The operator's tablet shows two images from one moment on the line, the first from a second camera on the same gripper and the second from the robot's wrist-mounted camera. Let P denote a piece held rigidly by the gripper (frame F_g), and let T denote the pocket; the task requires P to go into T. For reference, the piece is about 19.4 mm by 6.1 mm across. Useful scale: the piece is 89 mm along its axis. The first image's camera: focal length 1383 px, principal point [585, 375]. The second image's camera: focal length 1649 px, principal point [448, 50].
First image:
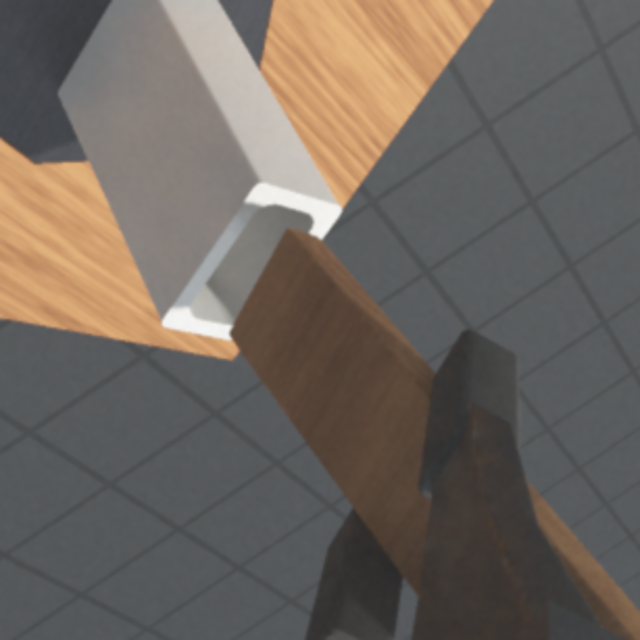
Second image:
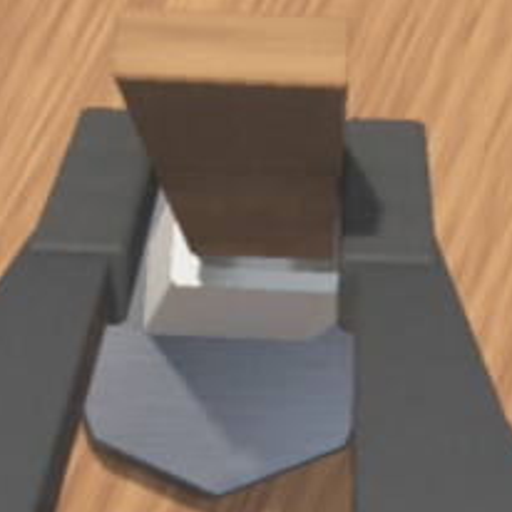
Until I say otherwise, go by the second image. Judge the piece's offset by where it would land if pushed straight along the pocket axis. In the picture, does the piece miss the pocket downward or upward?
It misses downward in the picture.

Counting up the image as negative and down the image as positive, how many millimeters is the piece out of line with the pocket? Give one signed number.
+2.1 mm

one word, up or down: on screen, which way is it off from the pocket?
down

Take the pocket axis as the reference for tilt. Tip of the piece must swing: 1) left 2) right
1

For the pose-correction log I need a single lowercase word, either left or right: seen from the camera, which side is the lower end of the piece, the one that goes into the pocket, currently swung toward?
right

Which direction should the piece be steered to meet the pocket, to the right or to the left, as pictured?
It should be steered to the right.
